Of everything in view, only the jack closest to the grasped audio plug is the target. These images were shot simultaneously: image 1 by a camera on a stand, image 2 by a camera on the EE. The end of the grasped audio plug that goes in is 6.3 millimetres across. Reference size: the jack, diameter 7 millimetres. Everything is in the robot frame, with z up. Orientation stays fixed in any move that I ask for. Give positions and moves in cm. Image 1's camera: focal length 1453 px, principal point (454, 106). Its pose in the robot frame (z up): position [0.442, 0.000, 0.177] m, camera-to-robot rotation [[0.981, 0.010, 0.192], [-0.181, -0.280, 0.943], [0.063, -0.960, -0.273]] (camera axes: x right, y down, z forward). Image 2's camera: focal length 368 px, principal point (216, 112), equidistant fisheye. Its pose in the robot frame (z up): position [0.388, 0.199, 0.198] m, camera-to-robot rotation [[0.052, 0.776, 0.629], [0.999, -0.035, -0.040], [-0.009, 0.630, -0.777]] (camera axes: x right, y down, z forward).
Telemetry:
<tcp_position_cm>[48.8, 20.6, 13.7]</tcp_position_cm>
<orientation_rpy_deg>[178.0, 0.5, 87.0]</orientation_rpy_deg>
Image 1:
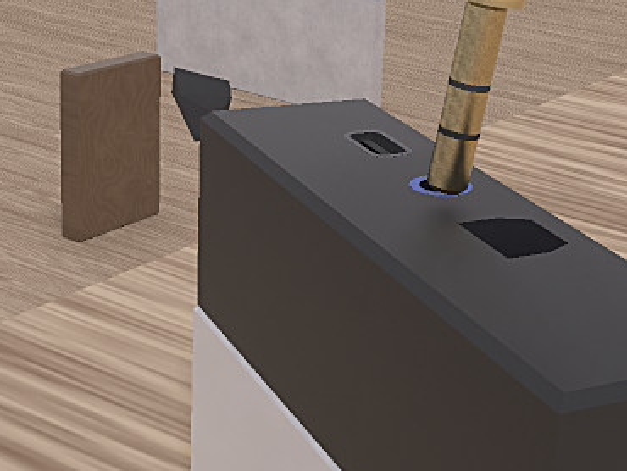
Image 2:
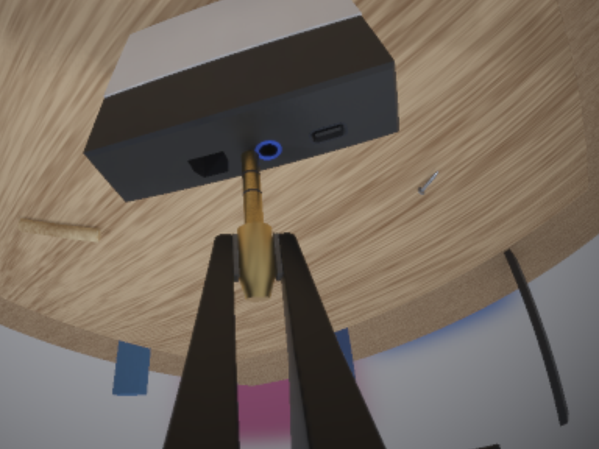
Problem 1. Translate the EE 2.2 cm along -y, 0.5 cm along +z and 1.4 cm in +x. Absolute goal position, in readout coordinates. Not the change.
[50.2, 18.4, 14.2]
